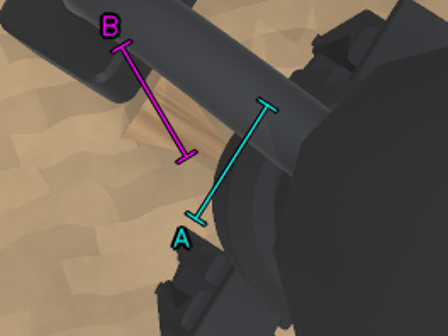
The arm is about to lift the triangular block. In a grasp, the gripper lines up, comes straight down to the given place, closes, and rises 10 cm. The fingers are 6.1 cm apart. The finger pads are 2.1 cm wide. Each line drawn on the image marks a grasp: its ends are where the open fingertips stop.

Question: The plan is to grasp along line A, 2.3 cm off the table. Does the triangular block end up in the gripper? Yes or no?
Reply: No
